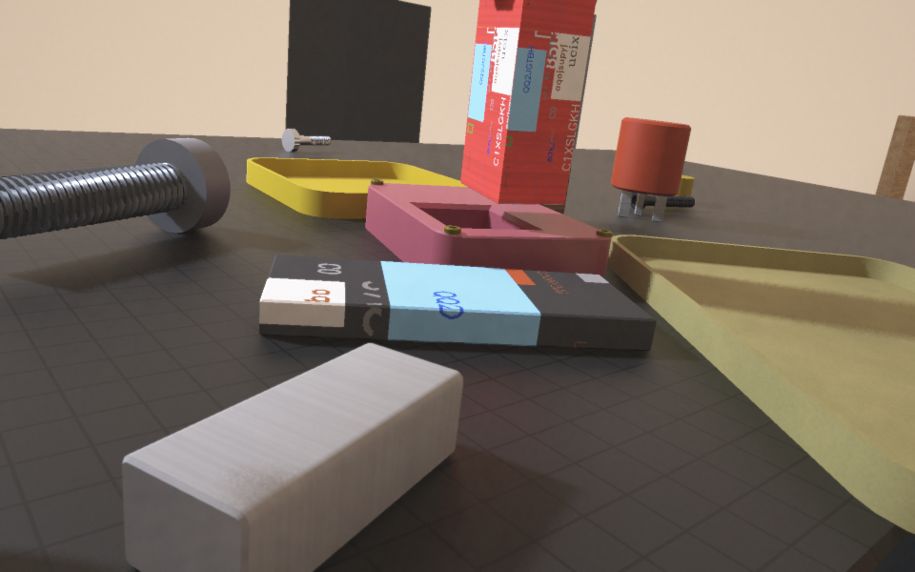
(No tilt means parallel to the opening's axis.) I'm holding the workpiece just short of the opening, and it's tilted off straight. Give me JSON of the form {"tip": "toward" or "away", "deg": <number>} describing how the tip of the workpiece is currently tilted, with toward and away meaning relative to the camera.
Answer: {"tip": "away", "deg": 3}

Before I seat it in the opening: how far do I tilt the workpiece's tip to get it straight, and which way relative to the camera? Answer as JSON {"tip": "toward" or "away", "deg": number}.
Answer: {"tip": "toward", "deg": 3}

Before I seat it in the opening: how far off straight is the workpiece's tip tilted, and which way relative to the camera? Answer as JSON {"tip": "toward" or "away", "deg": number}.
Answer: {"tip": "away", "deg": 3}

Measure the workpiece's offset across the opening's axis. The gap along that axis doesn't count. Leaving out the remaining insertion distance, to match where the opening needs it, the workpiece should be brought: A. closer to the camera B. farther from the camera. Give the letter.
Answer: A

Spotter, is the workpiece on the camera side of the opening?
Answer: No

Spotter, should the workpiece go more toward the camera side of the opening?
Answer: Yes

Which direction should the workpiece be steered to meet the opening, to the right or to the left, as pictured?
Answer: It should be steered to the left.

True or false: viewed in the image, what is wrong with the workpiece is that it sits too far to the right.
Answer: True

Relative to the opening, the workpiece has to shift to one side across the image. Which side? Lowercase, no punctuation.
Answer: left
